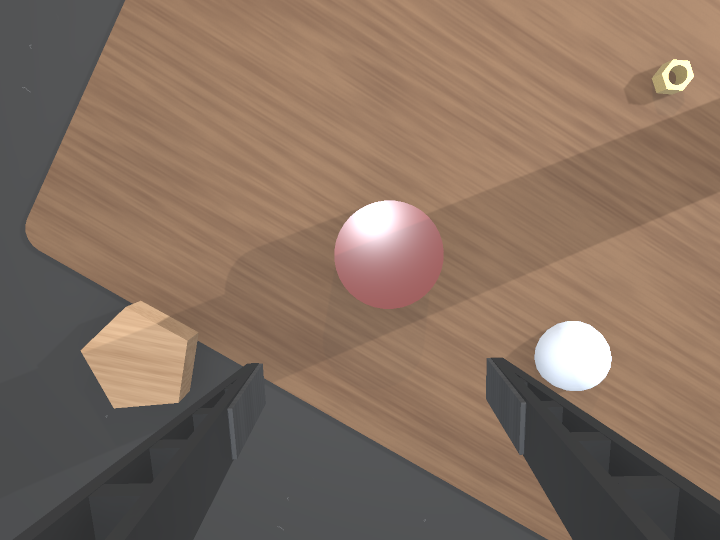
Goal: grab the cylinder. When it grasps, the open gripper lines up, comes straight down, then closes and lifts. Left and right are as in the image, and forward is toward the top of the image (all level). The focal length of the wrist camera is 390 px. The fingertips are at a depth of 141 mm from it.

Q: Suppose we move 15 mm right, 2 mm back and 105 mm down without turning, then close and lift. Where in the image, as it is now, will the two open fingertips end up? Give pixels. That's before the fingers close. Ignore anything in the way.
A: (331, 311) and (459, 308)

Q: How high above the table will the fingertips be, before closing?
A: 14 mm

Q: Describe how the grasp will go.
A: A finger catches its edge, and pushes it aside.

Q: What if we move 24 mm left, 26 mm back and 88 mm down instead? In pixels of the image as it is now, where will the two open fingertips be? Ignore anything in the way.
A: (264, 357) and (398, 354)

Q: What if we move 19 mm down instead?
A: (275, 362) and (471, 358)
